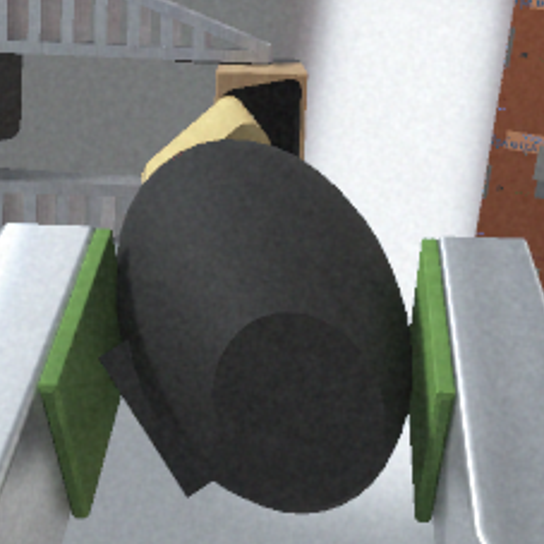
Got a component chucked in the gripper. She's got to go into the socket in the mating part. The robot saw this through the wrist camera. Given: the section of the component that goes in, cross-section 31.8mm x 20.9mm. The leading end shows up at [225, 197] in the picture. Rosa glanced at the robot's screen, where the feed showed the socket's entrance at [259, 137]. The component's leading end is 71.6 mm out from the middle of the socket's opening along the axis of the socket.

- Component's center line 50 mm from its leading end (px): [265, 310]
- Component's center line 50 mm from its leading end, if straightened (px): [209, 313]
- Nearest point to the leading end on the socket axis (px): [262, 214]
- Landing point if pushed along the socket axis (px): [235, 126]

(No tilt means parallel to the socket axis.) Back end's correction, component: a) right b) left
b

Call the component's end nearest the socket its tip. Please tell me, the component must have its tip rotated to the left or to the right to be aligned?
To the right.

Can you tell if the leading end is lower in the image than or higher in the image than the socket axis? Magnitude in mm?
Higher, 3.3 mm

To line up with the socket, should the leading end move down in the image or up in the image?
Down

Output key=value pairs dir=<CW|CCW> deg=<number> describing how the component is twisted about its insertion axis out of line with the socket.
dir=CCW deg=30.5

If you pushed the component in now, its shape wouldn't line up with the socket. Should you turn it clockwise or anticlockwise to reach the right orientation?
Turn it clockwise.
